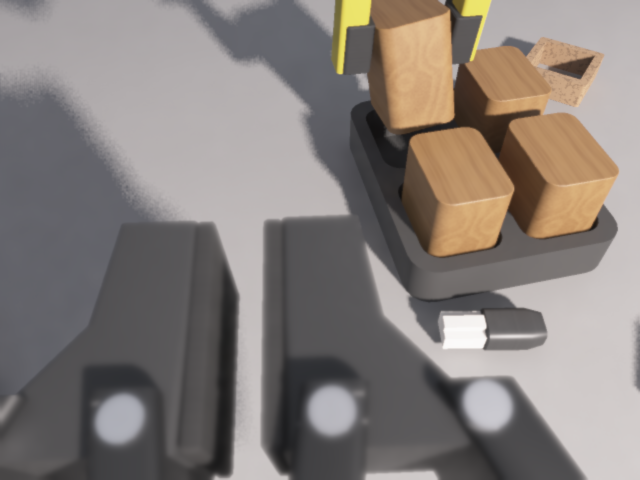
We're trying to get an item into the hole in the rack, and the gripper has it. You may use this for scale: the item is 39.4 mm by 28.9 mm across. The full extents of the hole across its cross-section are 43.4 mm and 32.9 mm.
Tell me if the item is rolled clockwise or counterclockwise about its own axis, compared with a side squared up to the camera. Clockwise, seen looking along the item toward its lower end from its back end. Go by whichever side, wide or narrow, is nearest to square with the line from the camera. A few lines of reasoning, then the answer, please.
Across its lower end, its midline runs from (379, 117) to (441, 100)
Square to the camera, that would run from (378, 113) to (443, 104)
So it's rolled about 16° counterclockwise
Answer: Counterclockwise

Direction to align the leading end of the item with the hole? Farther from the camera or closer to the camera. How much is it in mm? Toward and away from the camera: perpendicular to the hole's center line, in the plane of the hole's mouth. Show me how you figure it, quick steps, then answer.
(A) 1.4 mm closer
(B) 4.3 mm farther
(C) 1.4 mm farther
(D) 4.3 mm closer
Lower end at (410, 108), hole at (408, 134)
Gap along the axis ≈ 13.1 mm
Pushed straight in, it lands at (407, 132)
Its miss has a component of 1.9 px farther from the camera
Scale that way ≈ 1.37 px/mm
Offset = 1.9 / 1.37 = 1.4 mm
Answer: A

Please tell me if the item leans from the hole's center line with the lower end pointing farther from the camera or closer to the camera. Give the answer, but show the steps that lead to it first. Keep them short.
Lower end at (410, 108)
30 mm back along its center line: (404, 43)
If it were straight, that would be at (418, 48)
The difference has a component of 5.1 px farther from the camera
At about 1.31 px/mm, that's 5.1 / 1.31 = 3.9 mm
Its back end leans asin(3.9 / 30) = 7° that way, so its lower end points closer to the camera
Answer: Closer

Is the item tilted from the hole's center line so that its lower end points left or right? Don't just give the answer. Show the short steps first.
Lower end at (410, 108)
30 mm back along its center line: (404, 43)
If it were straight, that would be at (418, 48)
The difference has a component of 14.8 px left
At about 2.46 px/mm, that's 14.8 / 2.46 = 6.0 mm
Its back end leans asin(6.0 / 30) = 12° that way, so its lower end points right
Answer: Right

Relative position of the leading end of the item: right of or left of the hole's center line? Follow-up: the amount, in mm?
0.5 mm left

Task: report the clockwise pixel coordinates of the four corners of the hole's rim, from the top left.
(362, 111), (426, 101), (459, 159), (387, 170)

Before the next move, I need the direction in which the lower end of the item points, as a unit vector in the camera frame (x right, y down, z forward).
[0.19, 0.76, 0.63]
